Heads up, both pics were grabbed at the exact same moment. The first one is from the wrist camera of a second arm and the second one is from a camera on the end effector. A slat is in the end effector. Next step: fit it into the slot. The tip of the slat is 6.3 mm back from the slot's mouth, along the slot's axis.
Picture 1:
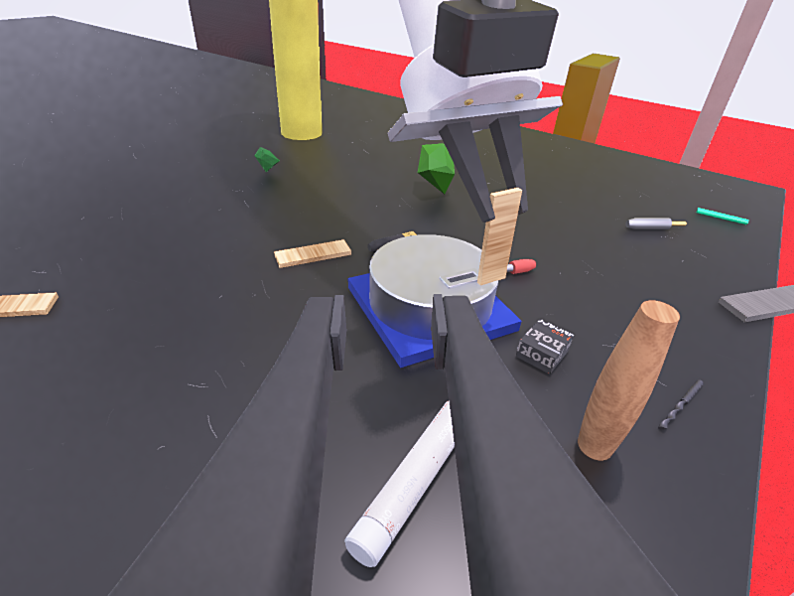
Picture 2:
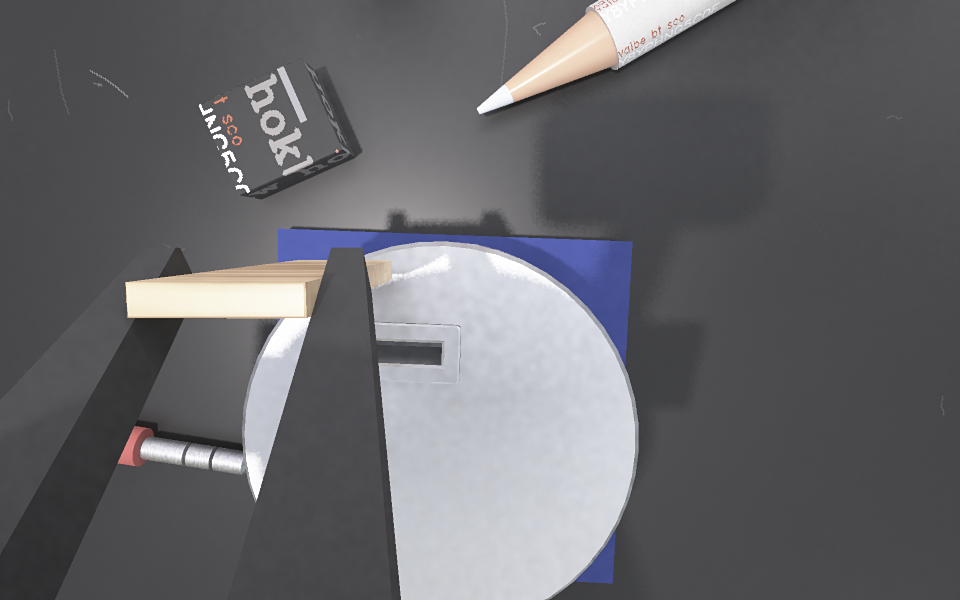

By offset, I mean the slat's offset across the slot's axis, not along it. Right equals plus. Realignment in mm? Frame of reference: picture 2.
9.1 mm
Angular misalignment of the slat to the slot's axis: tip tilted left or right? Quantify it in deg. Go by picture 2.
left, 1 deg
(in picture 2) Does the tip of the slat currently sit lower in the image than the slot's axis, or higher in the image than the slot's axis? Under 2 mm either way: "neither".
higher
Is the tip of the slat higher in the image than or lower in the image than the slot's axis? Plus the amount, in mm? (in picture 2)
higher, 18.4 mm
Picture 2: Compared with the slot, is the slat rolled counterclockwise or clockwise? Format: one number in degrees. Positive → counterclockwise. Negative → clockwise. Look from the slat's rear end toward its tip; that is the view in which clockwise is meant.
2
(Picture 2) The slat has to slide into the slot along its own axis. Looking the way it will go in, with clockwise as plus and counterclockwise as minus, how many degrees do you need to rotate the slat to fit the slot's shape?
+2°
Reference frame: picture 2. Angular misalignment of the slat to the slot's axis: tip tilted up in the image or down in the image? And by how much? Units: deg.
up, 1 deg
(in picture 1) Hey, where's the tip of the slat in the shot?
(491, 280)
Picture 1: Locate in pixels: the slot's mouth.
(462, 276)
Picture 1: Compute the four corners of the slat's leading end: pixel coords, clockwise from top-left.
(477, 282), (501, 275), (505, 278), (480, 285)
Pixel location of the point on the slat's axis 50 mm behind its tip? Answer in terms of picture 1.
(503, 209)
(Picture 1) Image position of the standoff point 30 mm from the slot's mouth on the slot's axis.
(468, 237)
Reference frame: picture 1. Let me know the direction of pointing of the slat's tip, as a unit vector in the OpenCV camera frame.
[-0.02, 0.80, 0.60]
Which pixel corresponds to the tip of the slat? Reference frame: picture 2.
(344, 269)
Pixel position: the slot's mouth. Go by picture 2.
(394, 352)
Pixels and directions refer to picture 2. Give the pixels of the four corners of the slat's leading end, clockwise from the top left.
(297, 260), (391, 260), (391, 279), (297, 279)
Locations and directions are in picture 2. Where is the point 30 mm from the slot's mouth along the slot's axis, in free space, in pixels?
(365, 383)
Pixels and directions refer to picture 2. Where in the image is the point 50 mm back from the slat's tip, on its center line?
(254, 291)
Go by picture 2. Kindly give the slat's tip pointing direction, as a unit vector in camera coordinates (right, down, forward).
[0.01, -0.10, 0.99]
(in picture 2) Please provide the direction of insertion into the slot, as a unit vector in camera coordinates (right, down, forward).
[0.03, -0.09, 1.00]
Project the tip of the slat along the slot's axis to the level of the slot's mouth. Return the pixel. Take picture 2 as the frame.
(351, 268)
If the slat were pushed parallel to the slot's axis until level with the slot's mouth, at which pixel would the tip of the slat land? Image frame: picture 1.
(489, 288)
